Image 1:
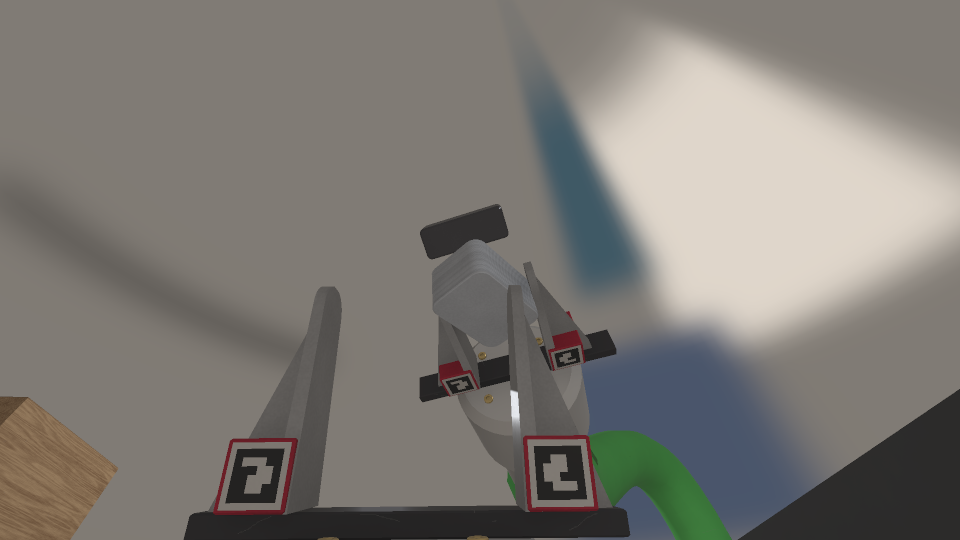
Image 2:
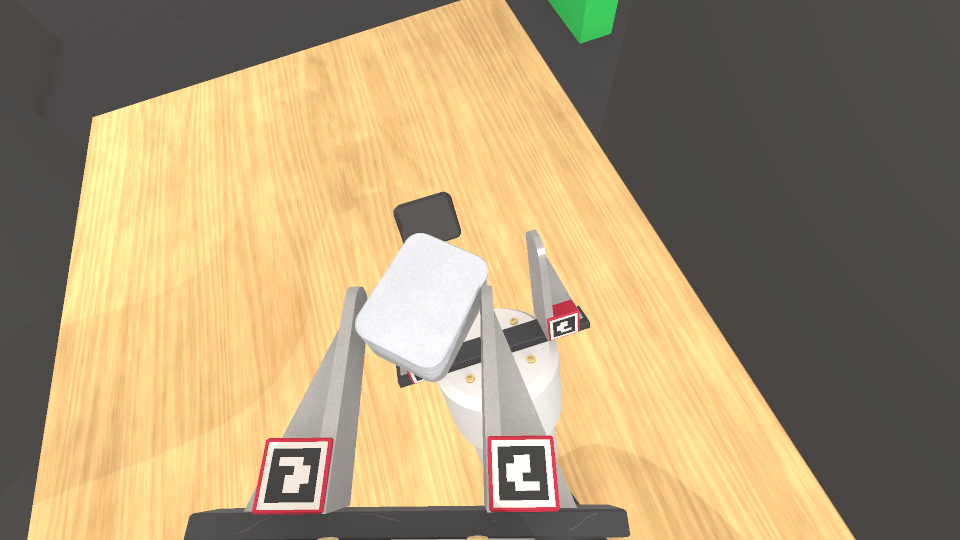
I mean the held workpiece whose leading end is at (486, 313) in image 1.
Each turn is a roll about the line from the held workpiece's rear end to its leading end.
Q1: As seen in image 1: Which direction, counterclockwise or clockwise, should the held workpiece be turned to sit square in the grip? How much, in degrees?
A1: Clockwise, 27°
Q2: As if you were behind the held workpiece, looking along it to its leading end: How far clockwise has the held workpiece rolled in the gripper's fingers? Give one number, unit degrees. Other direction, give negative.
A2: 27
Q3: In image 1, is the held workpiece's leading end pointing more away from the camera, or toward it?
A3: Toward
